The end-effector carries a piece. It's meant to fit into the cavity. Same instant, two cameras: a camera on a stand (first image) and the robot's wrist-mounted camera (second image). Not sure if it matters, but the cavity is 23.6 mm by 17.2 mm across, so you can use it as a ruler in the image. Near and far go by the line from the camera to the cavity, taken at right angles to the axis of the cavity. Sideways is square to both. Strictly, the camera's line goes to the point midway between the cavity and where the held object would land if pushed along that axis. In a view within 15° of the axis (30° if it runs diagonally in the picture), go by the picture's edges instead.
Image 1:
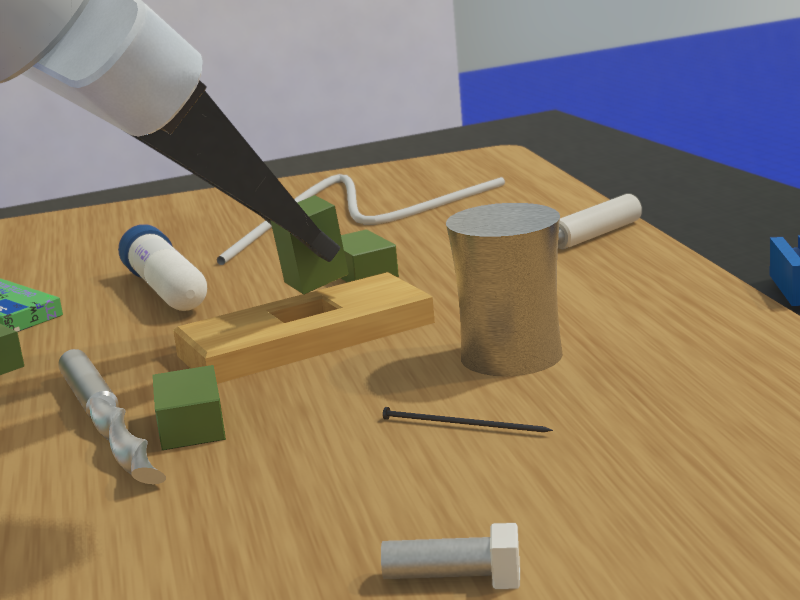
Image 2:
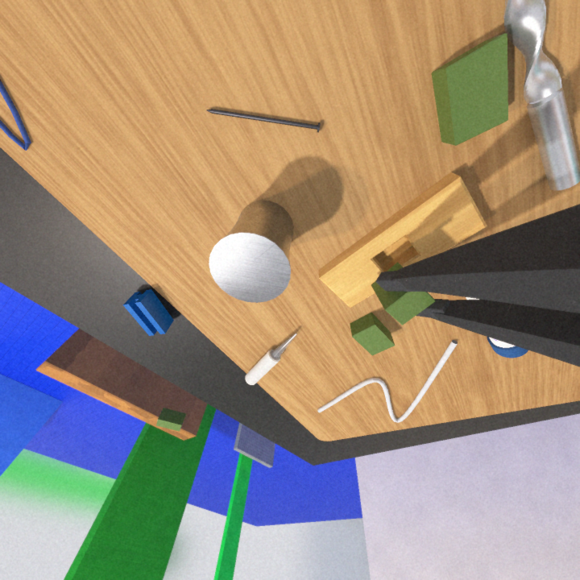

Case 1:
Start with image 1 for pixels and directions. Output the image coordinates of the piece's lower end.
(316, 279)

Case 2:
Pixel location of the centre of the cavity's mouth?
(304, 308)

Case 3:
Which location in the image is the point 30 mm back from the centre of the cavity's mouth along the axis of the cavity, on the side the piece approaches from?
(295, 237)

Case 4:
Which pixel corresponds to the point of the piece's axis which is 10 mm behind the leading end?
(312, 257)

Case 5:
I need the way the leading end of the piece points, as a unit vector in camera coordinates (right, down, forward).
[0.15, 0.87, 0.48]

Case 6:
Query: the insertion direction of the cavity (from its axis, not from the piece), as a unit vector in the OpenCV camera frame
[0.09, 0.94, 0.34]

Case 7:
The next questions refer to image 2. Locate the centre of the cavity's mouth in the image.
(395, 256)

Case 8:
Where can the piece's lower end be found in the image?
(391, 280)

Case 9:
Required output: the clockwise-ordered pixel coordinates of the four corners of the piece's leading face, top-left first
(371, 284), (397, 262), (411, 276), (385, 297)

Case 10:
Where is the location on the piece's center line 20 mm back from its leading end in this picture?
(402, 295)

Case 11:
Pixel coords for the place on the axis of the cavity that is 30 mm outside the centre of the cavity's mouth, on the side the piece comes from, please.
(410, 283)

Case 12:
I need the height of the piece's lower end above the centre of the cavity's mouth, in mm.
7.8

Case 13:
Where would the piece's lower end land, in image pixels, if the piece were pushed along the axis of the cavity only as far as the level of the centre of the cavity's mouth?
(388, 274)

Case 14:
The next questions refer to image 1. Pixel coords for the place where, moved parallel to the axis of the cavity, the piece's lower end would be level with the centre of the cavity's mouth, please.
(318, 297)

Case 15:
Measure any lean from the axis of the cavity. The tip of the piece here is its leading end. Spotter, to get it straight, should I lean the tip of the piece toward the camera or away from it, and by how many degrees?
Toward the camera, 8°

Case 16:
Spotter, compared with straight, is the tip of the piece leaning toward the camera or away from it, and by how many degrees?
Away from the camera, 8°

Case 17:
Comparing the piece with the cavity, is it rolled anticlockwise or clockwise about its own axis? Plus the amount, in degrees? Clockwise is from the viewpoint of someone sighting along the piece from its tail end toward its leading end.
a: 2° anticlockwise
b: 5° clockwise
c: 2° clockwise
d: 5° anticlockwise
d

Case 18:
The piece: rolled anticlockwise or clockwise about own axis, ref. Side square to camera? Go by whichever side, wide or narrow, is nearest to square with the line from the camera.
Anticlockwise

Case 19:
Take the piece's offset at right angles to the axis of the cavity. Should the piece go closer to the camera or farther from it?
Closer

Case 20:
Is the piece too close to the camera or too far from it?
Too far

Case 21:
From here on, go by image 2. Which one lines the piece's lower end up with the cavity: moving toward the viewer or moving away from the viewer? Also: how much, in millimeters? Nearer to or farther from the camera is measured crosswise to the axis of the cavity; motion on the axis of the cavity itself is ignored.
10.2 mm toward

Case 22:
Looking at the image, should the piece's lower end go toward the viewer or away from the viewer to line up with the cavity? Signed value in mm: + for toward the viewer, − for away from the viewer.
+10.2

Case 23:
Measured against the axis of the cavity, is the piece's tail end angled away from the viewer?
No

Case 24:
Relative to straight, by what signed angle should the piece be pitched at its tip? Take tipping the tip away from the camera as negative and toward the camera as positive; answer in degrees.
+7°
